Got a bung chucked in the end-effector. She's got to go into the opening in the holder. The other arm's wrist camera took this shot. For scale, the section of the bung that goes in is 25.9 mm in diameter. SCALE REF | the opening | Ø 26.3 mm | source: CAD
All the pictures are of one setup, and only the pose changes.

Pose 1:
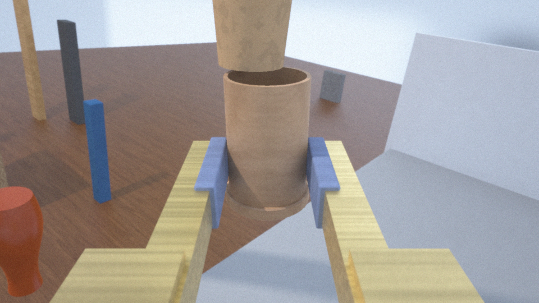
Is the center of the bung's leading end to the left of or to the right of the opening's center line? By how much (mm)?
5.5 mm left

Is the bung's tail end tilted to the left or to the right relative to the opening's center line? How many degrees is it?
2.2° right

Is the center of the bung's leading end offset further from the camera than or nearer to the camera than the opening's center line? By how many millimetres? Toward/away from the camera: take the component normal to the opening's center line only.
8.7 mm further

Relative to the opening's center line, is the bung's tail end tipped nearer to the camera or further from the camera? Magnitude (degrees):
0.6° further
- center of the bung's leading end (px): [251, 64]
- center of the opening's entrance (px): [267, 75]
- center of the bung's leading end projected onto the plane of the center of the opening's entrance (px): [251, 69]

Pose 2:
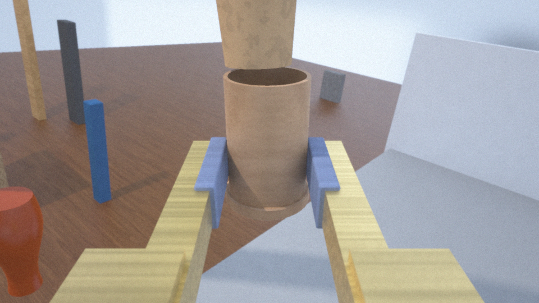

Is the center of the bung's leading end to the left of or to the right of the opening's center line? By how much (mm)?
2.9 mm left

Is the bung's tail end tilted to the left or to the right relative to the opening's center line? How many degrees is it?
1.2° left

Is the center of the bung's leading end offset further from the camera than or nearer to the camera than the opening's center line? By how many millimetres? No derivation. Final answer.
4.9 mm further

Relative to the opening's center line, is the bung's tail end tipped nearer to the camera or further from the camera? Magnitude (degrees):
4.7° further
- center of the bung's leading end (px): [258, 64]
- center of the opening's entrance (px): [267, 75]
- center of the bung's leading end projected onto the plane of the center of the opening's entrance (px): [258, 71]

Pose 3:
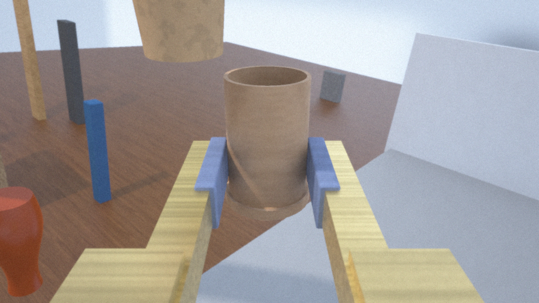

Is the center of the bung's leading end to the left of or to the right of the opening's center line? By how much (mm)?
25.3 mm left

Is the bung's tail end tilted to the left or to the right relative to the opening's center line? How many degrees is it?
0.6° right

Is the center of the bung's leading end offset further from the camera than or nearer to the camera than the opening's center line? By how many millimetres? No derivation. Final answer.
6.8 mm nearer

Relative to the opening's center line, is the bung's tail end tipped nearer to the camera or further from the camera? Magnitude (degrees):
2.5° nearer
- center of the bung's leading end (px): [184, 52]
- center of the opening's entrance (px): [267, 75]
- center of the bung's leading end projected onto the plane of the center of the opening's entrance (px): [187, 82]

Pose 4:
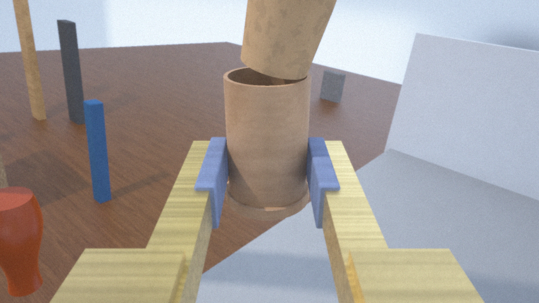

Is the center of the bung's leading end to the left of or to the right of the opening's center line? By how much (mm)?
2.3 mm right

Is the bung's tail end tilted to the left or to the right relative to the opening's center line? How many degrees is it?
13.7° right

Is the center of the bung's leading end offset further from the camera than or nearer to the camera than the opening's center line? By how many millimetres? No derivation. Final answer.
0.9 mm further

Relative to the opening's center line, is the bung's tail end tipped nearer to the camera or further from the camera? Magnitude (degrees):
6.1° nearer
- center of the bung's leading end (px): [274, 65]
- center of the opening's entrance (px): [267, 75]
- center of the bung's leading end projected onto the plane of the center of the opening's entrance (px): [274, 74]

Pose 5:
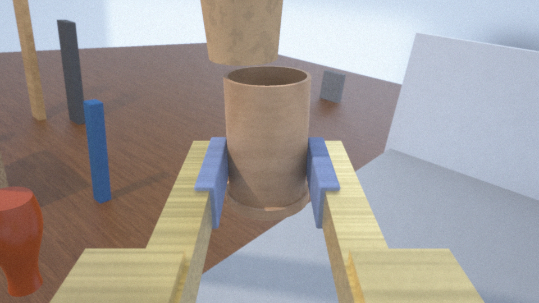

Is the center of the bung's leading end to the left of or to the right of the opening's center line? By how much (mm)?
7.8 mm left

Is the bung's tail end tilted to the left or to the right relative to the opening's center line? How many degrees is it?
0.1° right

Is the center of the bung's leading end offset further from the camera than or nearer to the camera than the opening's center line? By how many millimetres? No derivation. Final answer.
2.5 mm further

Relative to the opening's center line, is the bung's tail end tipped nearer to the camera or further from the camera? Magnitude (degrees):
1.1° nearer
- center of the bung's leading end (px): [243, 57]
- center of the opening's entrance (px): [267, 75]
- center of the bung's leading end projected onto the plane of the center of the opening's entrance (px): [244, 73]

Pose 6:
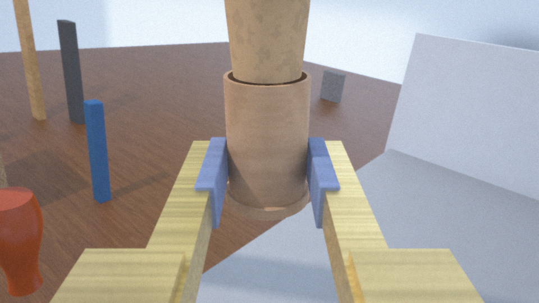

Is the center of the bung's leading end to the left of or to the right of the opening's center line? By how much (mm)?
0.0 mm

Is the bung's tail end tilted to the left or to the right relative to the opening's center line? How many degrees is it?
0.0°

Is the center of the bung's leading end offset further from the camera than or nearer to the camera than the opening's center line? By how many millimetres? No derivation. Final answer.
0.0 mm

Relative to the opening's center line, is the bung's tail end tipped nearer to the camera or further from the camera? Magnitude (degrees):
0.0°
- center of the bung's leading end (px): [267, 74]
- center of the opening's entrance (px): [267, 75]
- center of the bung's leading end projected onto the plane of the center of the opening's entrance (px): [267, 75]

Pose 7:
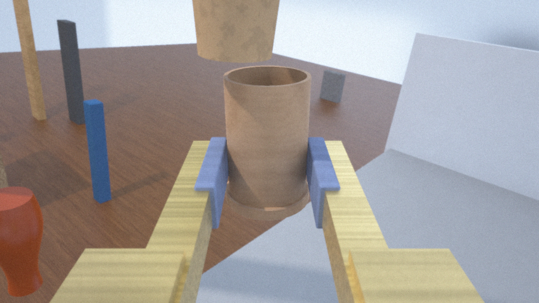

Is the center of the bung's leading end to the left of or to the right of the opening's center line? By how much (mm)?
10.1 mm left

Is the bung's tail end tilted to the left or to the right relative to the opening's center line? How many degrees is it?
3.3° right

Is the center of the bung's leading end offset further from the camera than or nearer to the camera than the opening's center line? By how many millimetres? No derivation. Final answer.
5.1 mm nearer

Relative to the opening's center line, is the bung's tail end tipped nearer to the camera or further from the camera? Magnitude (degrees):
0.3° nearer
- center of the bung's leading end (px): [235, 54]
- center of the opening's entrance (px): [267, 75]
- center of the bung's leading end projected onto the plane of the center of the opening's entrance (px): [236, 79]

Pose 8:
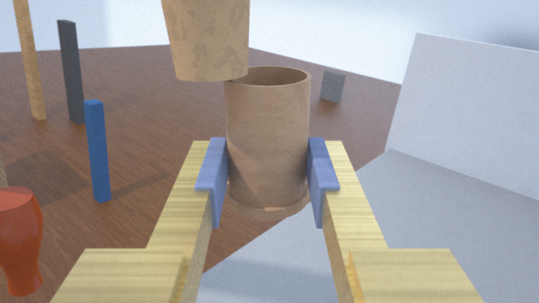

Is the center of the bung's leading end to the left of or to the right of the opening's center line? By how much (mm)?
17.7 mm left

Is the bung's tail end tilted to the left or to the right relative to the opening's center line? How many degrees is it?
1.4° left

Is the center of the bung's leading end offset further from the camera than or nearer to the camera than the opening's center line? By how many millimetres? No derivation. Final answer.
2.5 mm nearer

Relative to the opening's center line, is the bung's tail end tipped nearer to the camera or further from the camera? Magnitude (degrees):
3.2° further
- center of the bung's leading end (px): [212, 74]
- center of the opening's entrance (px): [267, 75]
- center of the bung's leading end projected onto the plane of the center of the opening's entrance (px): [212, 78]
